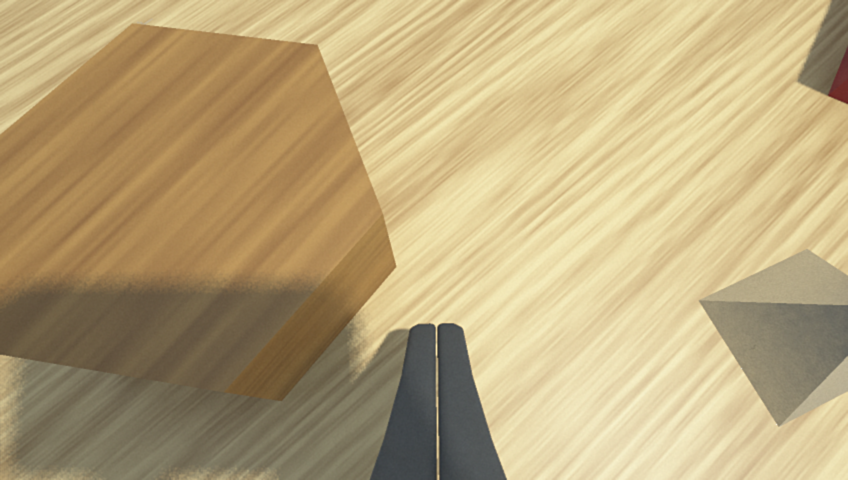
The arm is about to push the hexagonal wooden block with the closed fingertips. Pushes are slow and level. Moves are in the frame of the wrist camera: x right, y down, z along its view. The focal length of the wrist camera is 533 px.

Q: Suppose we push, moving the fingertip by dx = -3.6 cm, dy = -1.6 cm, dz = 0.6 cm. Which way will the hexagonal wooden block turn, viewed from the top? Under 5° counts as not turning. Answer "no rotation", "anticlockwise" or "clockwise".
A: no rotation
